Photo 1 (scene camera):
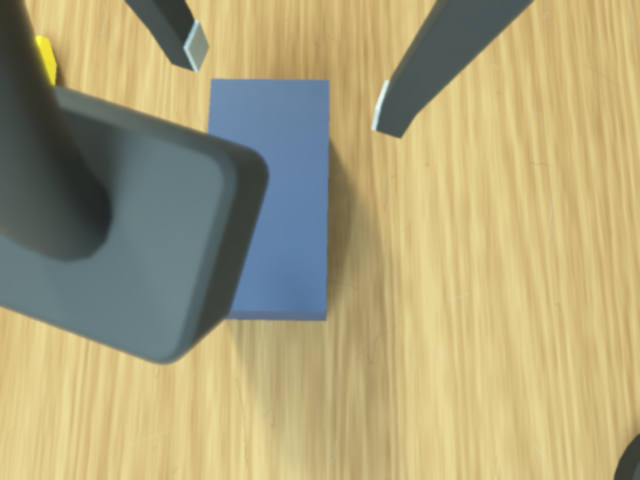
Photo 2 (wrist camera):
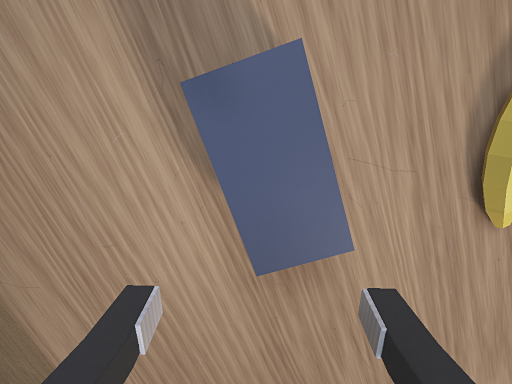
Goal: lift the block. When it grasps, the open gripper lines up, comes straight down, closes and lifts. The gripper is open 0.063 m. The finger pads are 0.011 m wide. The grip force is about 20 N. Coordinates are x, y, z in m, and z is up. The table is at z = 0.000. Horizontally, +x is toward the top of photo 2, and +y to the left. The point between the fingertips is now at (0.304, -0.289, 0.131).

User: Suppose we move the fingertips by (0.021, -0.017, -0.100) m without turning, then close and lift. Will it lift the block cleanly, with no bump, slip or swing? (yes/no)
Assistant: no

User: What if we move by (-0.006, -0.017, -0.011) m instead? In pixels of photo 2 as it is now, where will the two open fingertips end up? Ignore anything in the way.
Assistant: (219, 292) and (394, 294)

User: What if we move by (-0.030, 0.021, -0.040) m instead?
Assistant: (152, 292) and (283, 293)

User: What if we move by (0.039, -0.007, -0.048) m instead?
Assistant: (203, 147) and (353, 148)

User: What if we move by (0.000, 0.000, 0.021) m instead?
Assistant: (136, 355) and (384, 359)

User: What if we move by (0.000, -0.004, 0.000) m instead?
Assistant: (173, 299) and (371, 301)

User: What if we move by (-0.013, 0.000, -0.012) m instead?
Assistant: (175, 304) and (345, 306)

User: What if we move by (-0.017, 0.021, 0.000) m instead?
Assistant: (105, 337) and (290, 340)
